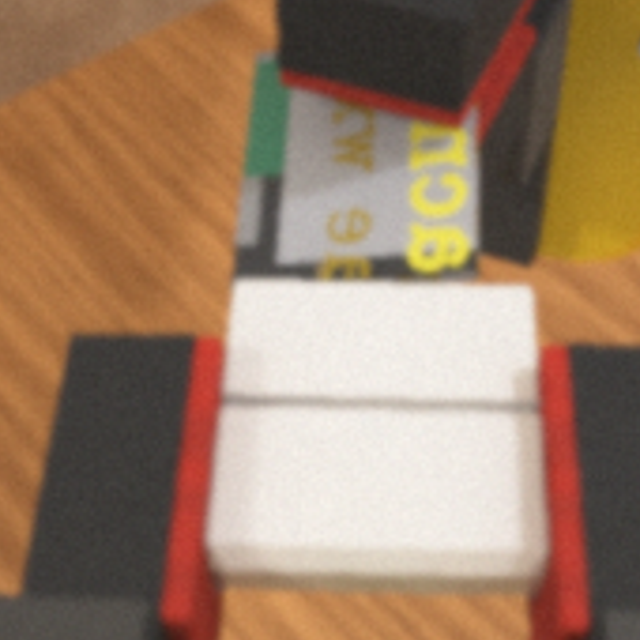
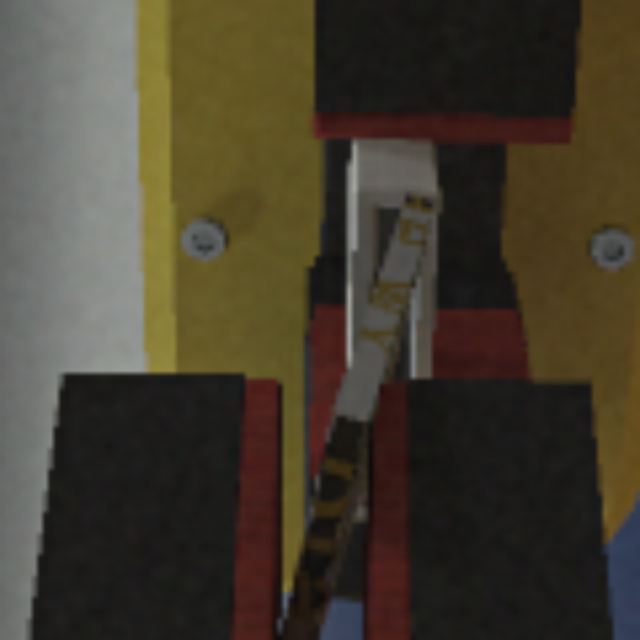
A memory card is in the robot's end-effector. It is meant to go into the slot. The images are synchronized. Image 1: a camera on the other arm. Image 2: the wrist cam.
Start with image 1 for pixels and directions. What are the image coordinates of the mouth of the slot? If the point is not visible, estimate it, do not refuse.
(382, 305)

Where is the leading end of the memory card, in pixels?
(353, 285)

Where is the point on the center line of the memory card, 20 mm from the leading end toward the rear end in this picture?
(360, 128)

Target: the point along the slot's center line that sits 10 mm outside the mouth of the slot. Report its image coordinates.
(384, 232)

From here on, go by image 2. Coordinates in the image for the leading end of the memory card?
(386, 341)

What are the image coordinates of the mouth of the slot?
(391, 362)

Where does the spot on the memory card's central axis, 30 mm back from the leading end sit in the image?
(316, 566)

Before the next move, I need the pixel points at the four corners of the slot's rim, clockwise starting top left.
(376, 210), (416, 210), (404, 503), (367, 502)

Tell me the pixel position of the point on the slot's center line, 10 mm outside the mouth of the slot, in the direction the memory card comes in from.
(394, 428)

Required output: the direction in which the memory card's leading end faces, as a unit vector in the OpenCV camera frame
[0.18, -0.55, 0.82]

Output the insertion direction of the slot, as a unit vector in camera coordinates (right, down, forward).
[0.02, -0.55, 0.83]

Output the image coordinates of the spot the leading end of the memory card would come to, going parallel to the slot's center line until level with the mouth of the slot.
(385, 328)

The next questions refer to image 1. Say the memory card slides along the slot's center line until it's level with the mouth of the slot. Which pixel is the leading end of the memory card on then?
(353, 301)

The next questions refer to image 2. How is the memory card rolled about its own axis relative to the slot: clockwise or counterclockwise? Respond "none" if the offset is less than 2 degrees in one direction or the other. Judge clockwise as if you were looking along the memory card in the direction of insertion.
Clockwise

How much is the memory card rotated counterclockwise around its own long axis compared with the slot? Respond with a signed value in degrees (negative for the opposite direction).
-11

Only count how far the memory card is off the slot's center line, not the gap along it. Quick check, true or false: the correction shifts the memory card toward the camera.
False

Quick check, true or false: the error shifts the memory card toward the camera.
True

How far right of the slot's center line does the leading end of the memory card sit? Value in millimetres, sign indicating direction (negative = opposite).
-0.3

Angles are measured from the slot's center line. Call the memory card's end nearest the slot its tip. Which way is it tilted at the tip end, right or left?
right

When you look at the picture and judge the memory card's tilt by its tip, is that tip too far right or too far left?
The tip is too far right.

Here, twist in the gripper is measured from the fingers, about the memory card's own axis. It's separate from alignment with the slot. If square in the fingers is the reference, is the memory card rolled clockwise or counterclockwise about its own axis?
Clockwise
